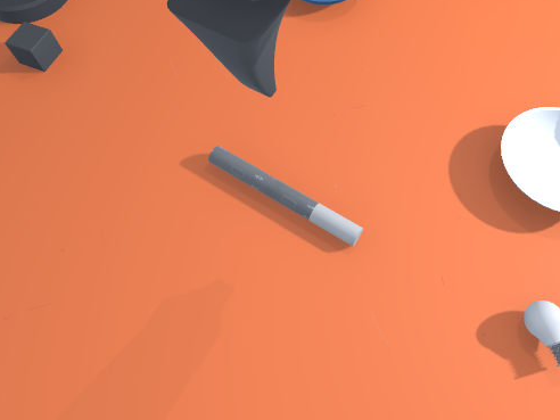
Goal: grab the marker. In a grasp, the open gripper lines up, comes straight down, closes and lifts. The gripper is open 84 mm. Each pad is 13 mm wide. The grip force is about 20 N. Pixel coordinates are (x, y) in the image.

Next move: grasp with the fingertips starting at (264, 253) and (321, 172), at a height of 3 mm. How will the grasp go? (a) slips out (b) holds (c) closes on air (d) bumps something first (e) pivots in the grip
b
